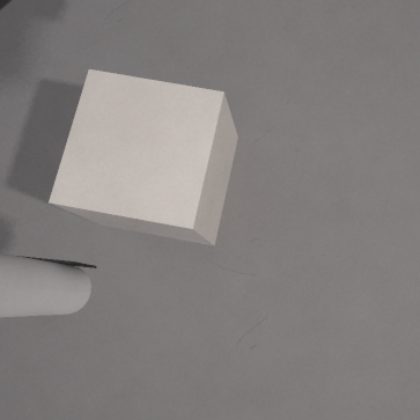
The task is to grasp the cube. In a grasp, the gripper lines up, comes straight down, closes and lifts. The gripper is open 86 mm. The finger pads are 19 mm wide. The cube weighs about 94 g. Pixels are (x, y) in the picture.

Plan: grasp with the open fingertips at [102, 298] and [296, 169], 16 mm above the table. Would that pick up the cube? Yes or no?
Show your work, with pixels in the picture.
Way in: clear.
The fingers overlap it by 31 mm from their tips.
They meet a corner or a slope.
That's too steep for friction to hold.
Answer: No
